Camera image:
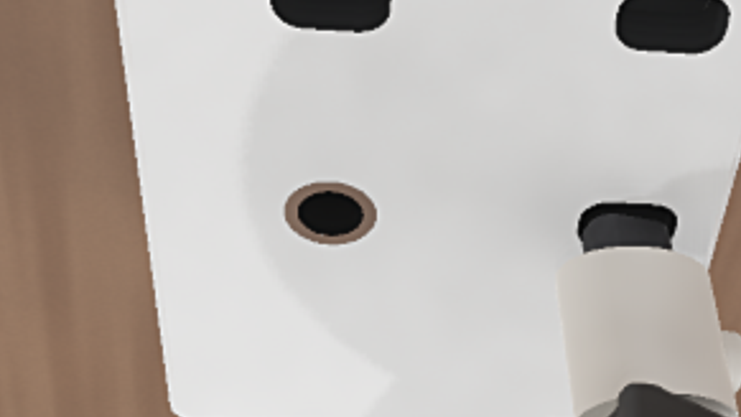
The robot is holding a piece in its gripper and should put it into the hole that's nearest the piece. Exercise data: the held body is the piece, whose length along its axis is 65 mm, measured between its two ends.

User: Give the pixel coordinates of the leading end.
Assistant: [624, 232]
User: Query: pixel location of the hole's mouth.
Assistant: [627, 226]
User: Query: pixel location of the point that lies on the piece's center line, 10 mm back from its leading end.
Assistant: [638, 308]
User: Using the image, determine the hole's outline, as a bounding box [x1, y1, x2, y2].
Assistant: [577, 202, 677, 250]
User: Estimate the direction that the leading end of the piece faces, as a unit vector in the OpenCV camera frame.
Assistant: [-0.15, -0.85, 0.51]
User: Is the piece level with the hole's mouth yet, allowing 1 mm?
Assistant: Yes
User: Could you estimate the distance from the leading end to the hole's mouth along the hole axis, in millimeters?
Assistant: 1
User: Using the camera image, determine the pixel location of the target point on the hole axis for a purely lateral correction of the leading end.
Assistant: [627, 232]
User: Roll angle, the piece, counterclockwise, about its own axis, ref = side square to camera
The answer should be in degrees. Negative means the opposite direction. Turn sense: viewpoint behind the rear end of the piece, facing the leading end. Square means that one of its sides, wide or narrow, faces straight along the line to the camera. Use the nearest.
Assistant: -31
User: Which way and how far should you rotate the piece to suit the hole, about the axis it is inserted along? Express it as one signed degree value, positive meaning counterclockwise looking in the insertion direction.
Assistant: +16°
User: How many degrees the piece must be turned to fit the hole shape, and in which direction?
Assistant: 16° counterclockwise
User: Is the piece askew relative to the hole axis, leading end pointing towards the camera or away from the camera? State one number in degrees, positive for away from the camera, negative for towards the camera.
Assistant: -9
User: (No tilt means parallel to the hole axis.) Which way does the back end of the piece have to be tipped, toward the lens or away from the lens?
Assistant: Toward the lens
